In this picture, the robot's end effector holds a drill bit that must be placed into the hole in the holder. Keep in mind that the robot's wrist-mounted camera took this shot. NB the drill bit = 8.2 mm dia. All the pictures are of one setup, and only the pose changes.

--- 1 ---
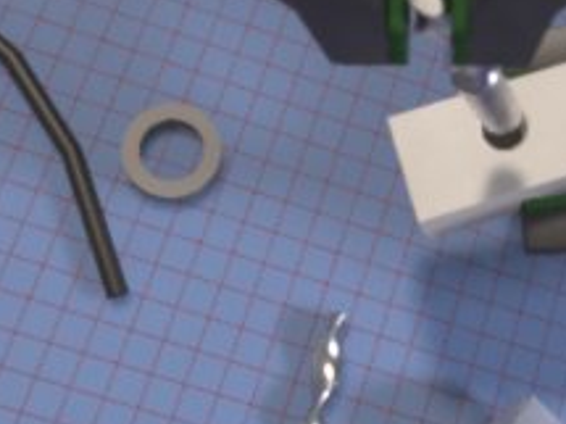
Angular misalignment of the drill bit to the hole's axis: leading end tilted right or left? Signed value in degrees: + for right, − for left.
8.1

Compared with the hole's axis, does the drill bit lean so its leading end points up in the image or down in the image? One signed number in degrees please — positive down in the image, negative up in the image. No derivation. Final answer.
0.6

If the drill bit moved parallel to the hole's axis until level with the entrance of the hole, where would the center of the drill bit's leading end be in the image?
(502, 136)

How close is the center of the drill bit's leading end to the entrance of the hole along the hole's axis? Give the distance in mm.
Can't tell exactly from nearly end-on: probably 6 to 33 mm. A side view would help.

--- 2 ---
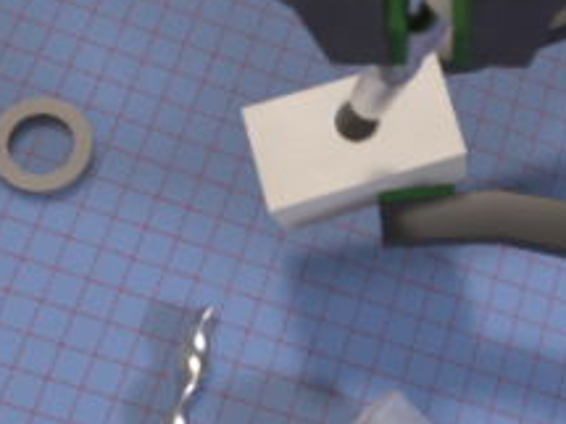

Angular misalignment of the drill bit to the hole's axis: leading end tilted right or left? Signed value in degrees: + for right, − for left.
-11.1

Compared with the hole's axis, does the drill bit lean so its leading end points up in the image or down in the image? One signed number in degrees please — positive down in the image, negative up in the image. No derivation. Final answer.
-2.7

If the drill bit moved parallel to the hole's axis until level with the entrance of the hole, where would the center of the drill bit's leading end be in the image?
(379, 129)

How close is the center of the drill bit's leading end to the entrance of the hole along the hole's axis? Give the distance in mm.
Can't tell exactly from nearly end-on: probably 10 to 38 mm. A side view would help.

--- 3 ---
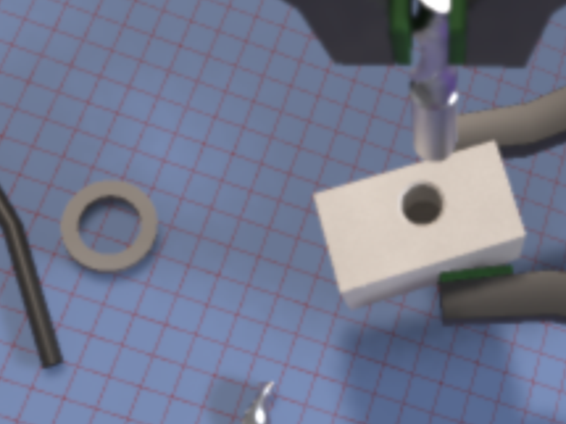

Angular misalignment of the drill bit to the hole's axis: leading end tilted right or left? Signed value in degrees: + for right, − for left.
-0.4

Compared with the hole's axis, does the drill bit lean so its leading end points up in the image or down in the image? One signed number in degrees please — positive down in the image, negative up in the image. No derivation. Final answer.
1.7

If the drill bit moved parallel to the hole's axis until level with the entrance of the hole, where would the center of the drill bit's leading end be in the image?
(438, 195)

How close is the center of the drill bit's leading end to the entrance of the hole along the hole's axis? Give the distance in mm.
Can't tell exactly from nearly end-on: probably 29 to 58 mm. A side view would help.

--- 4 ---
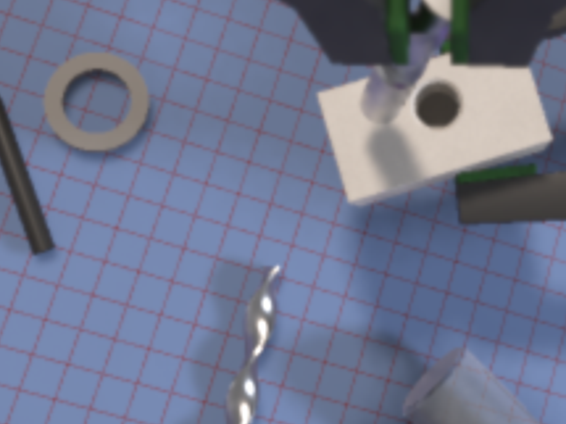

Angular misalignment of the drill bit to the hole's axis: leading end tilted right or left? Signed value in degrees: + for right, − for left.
-9.6

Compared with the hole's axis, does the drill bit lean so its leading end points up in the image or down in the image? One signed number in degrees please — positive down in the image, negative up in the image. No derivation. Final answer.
5.6

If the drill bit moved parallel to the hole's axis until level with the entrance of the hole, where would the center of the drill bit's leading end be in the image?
(384, 111)

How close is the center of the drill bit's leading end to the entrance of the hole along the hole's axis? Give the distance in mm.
Can't tell exactly from nearly end-on: probably 0 to 25 mm. A side view would help.

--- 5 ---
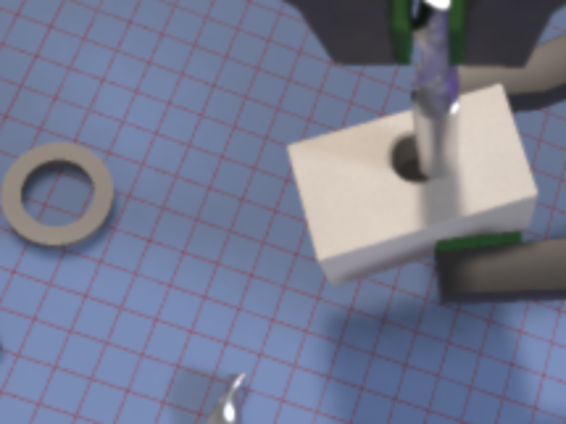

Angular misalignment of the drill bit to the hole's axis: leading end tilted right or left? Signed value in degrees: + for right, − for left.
-0.4

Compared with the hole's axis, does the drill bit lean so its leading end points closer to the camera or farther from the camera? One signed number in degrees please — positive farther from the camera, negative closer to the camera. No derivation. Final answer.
-4.0

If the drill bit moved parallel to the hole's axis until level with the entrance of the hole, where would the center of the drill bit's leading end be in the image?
(437, 160)

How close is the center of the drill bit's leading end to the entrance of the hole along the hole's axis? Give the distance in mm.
0.4 mm

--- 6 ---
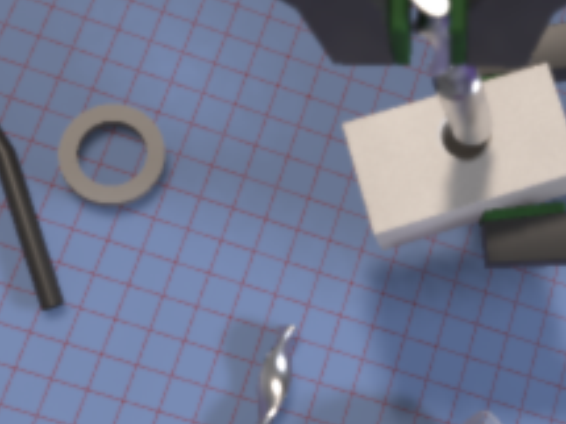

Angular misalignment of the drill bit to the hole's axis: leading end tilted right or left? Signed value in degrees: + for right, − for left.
5.8

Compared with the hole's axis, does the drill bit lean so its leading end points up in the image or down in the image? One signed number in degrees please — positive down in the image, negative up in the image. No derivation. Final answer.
2.7

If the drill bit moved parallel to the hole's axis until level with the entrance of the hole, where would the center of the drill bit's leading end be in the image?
(472, 134)

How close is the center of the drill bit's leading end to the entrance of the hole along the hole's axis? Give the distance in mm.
Can't tell exactly from nearly end-on: probably 0 to 20 mm. A side view would help.

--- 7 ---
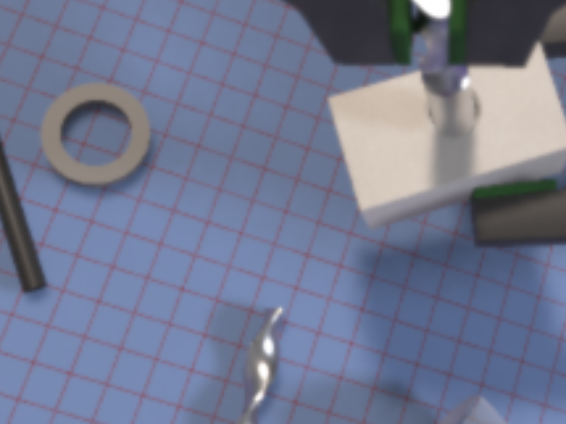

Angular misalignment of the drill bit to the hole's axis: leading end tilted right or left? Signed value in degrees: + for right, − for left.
2.8

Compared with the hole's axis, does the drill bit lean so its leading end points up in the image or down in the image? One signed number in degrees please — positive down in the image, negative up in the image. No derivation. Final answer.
1.4

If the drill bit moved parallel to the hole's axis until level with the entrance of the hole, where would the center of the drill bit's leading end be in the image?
(454, 120)

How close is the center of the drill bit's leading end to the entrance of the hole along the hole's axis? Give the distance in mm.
Can't tell exactly from nearly end-on: probably 0 to 12 mm. A side view would help.
